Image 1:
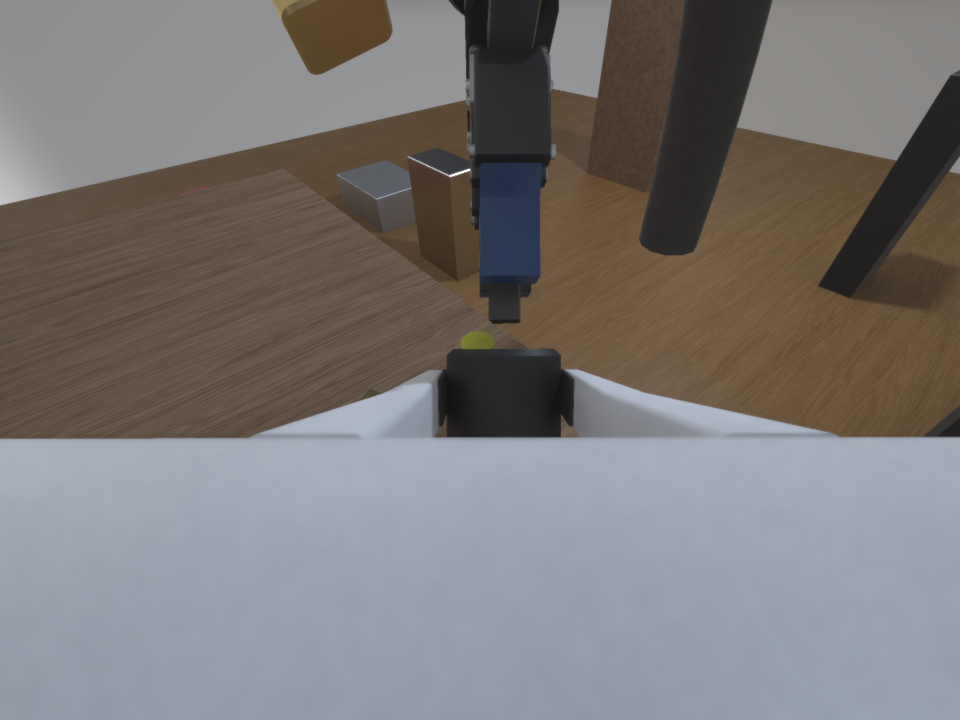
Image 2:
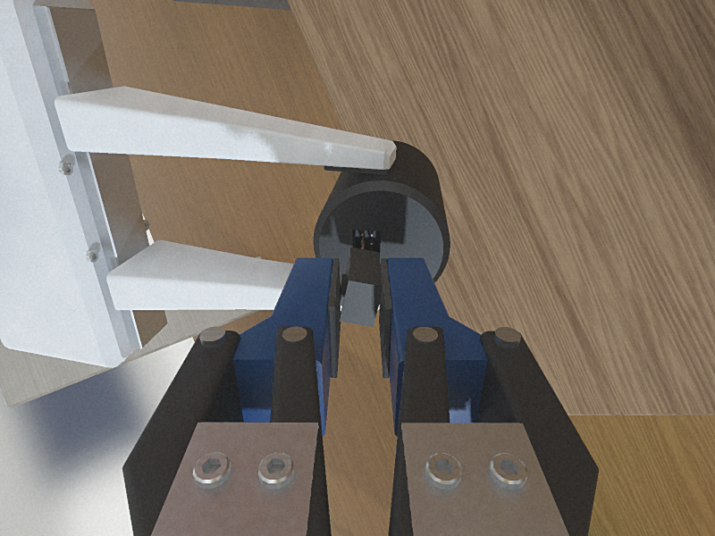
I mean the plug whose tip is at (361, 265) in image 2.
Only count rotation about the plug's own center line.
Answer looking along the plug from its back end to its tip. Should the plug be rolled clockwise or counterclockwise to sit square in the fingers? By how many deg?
counterclockwise, 12°
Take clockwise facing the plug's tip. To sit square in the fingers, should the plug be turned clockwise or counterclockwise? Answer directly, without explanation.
clockwise
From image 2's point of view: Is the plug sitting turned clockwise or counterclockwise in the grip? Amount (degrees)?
clockwise, 12°
